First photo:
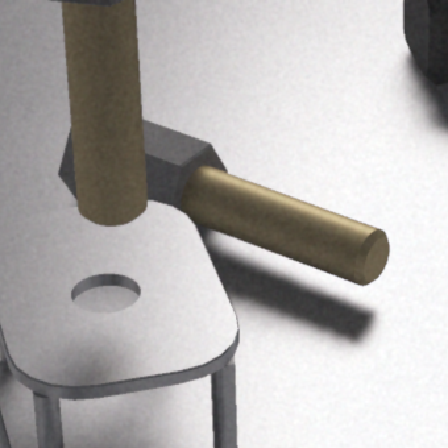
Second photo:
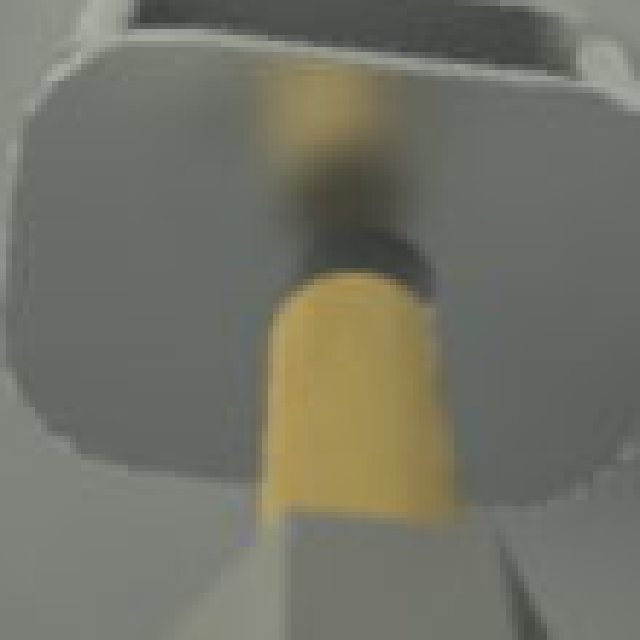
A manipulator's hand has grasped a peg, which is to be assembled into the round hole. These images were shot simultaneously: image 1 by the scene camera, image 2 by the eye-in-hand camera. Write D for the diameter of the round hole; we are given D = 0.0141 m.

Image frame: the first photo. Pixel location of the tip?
(113,211)
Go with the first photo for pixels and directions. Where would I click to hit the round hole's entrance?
(105,293)
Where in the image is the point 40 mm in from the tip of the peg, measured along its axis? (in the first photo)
(100,28)
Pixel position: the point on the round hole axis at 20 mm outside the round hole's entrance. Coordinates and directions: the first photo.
(99,208)
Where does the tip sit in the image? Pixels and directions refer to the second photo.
(353,339)
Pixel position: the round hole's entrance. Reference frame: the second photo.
(362,295)
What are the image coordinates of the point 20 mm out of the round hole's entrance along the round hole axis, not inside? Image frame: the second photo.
(367,382)
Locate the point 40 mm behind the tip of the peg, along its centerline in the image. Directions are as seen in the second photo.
(363,575)
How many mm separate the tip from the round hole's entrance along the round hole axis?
17.7 mm
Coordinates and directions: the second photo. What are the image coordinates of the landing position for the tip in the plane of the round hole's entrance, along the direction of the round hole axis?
(350,265)
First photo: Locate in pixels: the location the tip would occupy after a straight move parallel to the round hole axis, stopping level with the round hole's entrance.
(118,286)
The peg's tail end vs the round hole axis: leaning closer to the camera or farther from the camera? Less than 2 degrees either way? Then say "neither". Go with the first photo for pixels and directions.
neither
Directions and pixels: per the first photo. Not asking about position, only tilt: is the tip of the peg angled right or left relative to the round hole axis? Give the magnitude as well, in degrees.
0 degrees
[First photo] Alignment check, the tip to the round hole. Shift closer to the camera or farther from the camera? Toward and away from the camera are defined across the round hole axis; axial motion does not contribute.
closer
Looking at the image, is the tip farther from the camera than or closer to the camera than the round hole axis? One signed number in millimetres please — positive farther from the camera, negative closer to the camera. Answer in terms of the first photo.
+2.0
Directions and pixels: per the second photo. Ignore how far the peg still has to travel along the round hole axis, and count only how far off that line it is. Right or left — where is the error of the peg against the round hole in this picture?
Left
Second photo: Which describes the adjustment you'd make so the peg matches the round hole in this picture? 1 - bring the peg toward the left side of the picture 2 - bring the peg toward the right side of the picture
2
